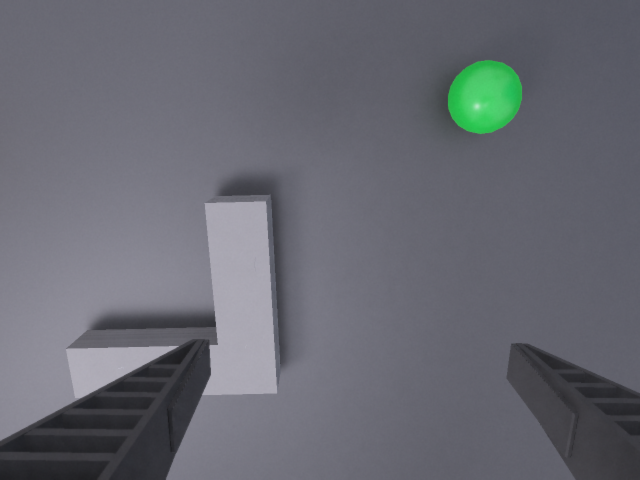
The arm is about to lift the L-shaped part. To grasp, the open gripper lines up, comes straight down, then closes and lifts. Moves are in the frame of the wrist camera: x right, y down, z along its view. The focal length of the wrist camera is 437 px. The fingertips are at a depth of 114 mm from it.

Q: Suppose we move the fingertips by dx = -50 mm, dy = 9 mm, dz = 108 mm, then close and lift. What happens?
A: It's held firmly, and lifts cleanly.
